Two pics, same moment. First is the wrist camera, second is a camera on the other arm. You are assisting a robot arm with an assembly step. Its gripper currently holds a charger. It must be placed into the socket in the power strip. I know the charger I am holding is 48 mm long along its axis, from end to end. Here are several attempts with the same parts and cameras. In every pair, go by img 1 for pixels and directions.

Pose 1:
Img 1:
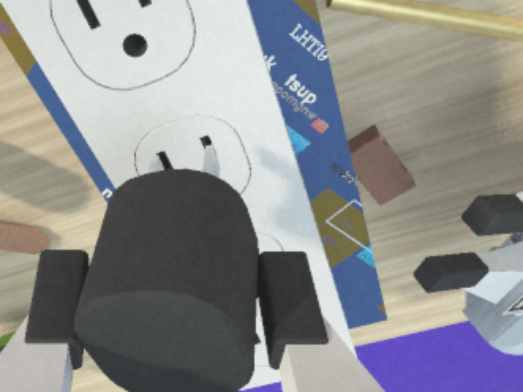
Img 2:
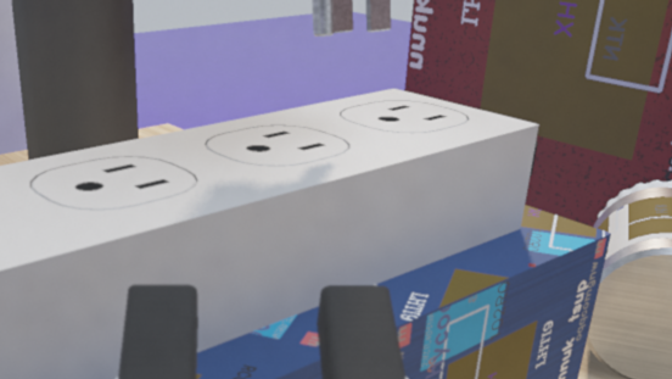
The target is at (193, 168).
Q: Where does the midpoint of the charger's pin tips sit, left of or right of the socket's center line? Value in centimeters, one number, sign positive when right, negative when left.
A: -0.03
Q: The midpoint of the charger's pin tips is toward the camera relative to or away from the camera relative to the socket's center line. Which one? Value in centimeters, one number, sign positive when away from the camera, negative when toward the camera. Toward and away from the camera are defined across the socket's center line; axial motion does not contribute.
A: -1.59
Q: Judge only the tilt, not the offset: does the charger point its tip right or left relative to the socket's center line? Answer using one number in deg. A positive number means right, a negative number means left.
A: 9
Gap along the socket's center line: 2.44 cm

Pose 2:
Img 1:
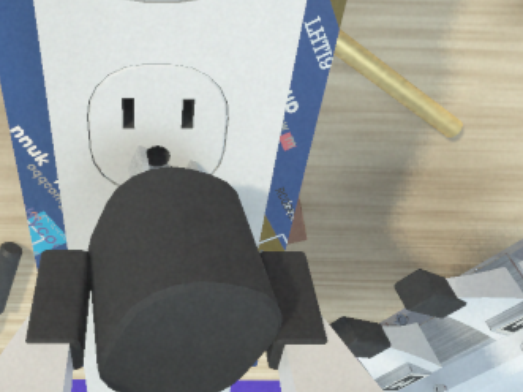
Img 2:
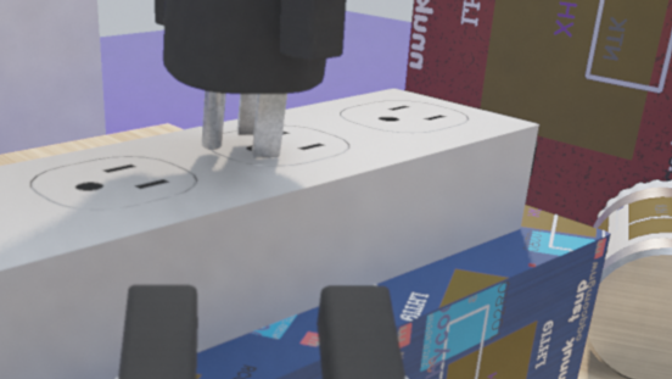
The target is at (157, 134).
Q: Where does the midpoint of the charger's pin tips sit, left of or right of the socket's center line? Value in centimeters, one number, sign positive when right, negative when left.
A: -0.11
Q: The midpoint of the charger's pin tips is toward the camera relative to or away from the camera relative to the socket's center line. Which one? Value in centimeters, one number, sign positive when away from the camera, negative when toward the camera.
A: 1.18
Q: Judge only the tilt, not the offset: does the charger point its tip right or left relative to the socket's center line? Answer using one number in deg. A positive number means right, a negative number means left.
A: -7
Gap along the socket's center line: 0.13 cm

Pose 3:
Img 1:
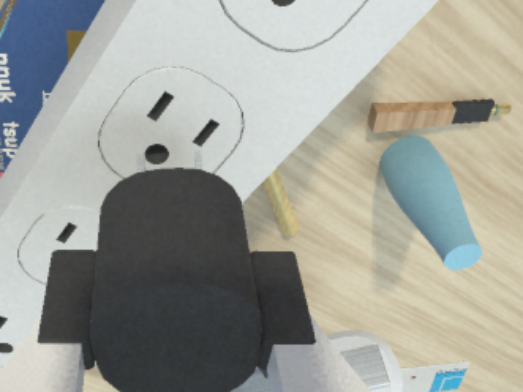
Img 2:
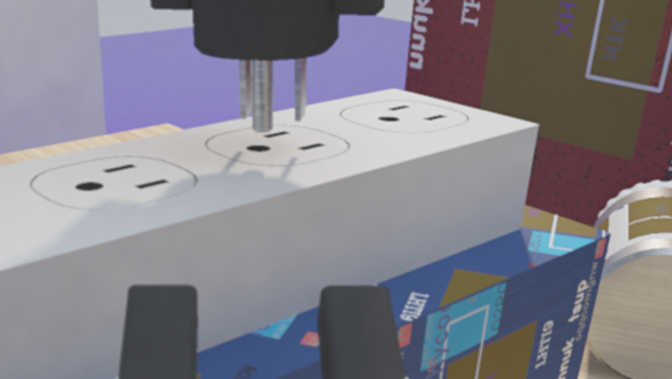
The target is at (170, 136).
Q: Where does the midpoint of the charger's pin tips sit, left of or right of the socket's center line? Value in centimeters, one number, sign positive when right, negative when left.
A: -0.10
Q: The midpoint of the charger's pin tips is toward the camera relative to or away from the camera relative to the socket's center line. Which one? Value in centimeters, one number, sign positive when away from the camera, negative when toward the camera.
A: 0.75
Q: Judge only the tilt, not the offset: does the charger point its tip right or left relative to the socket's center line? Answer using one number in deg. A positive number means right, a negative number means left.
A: 2
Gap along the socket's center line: 0.69 cm

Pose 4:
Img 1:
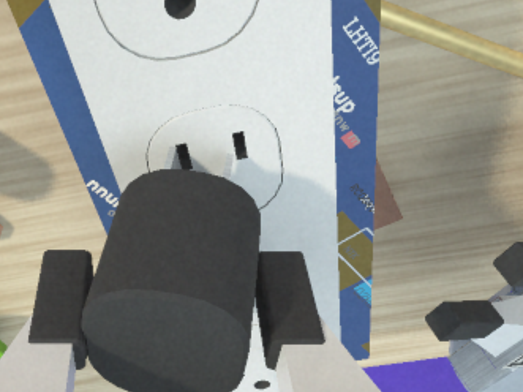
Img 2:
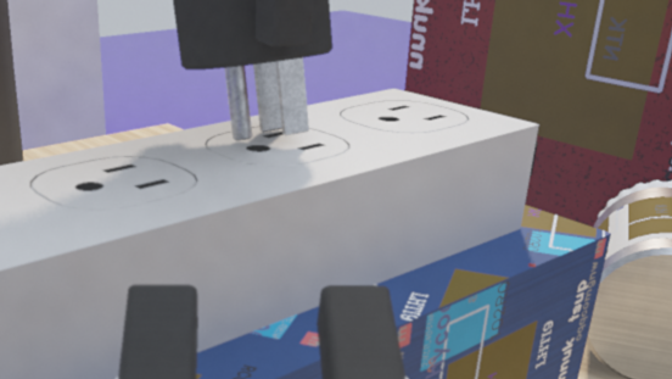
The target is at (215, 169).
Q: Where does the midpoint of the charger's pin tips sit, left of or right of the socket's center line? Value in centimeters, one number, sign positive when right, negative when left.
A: -0.40
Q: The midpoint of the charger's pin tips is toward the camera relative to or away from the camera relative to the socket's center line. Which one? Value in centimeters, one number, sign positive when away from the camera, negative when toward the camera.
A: 0.08
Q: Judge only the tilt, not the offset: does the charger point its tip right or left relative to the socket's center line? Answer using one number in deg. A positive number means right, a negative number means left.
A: 11
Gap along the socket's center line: 0.13 cm

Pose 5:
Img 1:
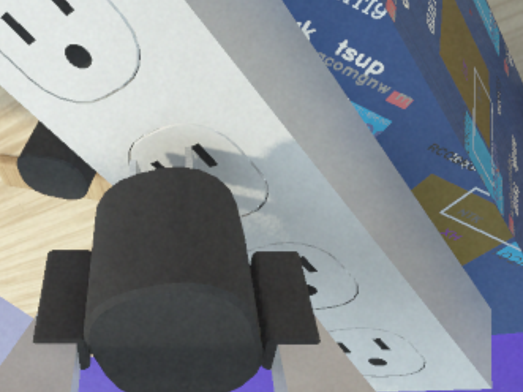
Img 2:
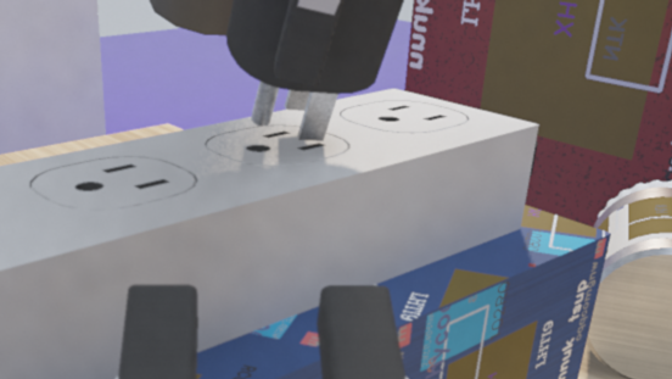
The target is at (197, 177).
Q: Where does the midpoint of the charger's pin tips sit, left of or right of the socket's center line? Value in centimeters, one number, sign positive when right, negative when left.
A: -0.58
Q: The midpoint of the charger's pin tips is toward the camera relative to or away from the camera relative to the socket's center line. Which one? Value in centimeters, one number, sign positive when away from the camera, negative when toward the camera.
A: -0.01
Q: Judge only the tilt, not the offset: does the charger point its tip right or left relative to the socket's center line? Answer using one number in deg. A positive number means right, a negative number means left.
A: -14
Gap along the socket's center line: 0.35 cm
